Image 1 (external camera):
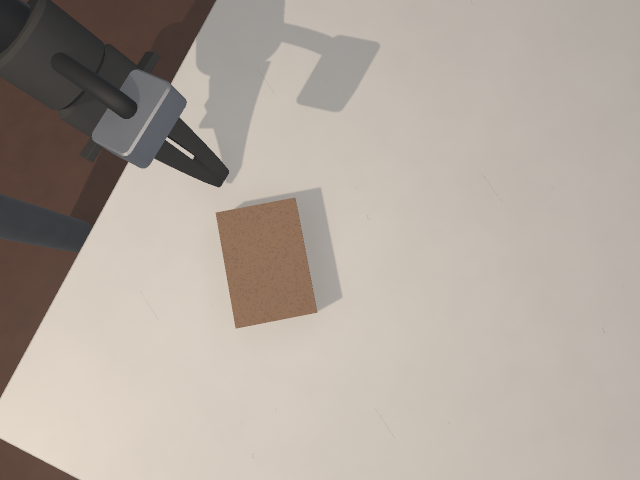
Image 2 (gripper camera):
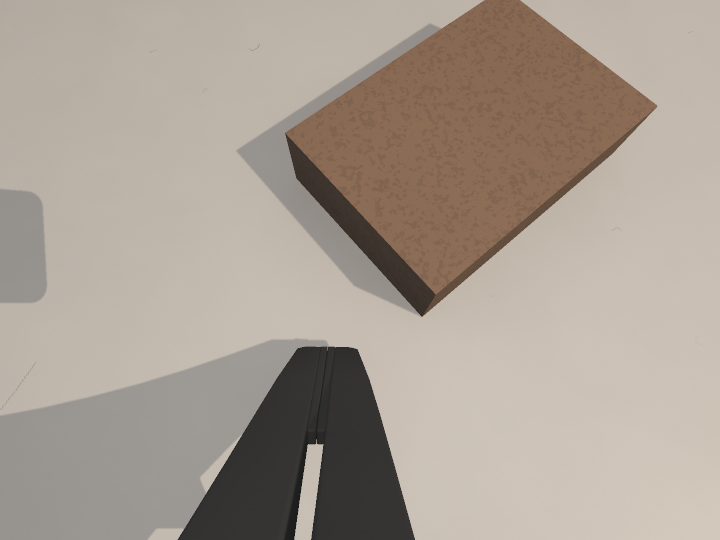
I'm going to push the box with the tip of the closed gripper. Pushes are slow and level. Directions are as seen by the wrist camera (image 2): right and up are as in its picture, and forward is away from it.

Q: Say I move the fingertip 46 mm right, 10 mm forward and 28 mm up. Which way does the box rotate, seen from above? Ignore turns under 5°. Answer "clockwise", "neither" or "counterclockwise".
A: counterclockwise

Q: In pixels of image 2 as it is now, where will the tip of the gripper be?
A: [458, 269]

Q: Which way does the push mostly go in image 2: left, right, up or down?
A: right

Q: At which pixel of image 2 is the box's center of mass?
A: [464, 144]

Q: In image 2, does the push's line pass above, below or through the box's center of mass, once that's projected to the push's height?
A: Below it

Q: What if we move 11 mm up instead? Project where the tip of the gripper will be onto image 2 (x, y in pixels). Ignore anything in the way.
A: [328, 319]
